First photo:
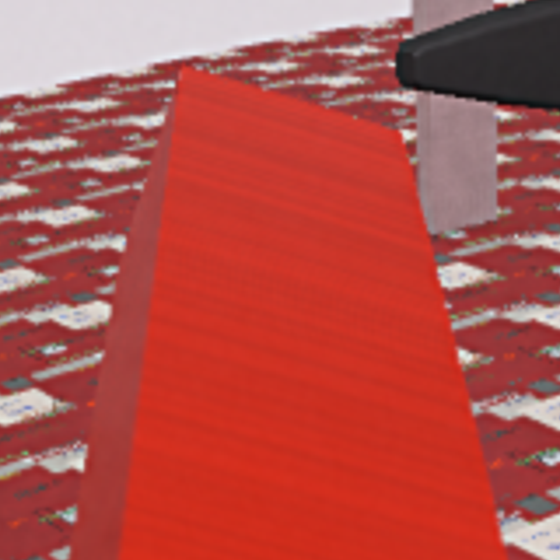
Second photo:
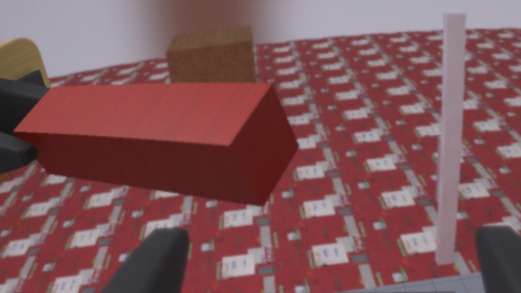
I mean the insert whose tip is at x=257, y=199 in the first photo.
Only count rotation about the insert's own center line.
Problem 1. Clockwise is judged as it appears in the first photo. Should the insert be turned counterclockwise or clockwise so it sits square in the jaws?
counterclockwise
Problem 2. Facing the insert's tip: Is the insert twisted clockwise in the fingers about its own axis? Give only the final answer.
no
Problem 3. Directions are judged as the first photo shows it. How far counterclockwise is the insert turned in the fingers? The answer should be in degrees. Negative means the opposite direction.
-18
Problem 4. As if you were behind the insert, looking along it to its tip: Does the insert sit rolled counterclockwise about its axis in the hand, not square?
no
